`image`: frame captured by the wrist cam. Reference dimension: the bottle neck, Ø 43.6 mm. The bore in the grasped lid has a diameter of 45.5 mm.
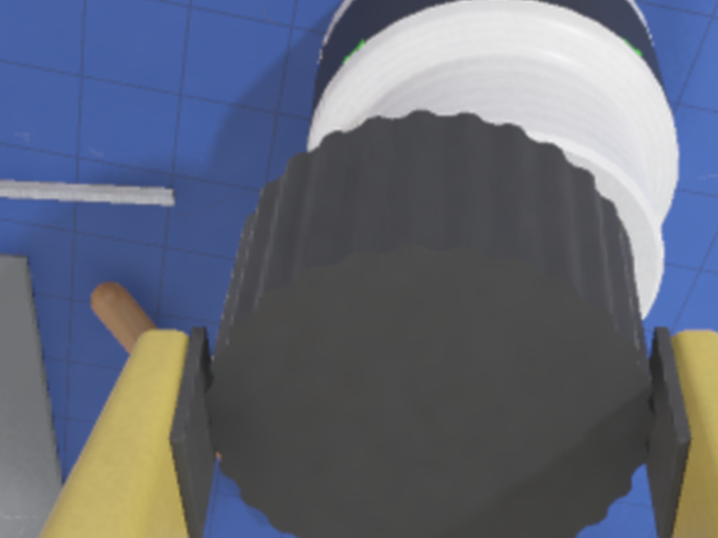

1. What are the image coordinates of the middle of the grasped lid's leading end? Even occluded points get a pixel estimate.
(434, 284)
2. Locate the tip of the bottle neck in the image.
(497, 276)
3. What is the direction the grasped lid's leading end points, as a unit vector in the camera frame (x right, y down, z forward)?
[0.03, -0.65, 0.76]
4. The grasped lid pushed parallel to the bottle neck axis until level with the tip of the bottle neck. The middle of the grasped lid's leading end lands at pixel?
(434, 246)
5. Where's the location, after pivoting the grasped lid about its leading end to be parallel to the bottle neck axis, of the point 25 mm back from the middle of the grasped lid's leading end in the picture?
(435, 427)
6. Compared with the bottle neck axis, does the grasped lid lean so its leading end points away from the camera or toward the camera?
Away
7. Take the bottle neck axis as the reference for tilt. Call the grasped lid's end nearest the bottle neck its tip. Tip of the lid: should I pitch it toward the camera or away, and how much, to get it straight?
Toward, 2.1°
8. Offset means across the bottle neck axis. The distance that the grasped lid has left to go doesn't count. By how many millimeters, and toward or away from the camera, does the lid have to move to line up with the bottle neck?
5.2 mm away from the camera.
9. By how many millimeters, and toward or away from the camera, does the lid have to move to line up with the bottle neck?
5.2 mm away from the camera.
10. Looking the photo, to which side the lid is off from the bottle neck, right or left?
Left
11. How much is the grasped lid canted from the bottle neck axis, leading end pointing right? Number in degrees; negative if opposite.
1.4
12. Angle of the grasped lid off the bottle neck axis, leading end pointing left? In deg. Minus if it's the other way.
-1.4
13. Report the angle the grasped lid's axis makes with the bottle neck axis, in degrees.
2.5°
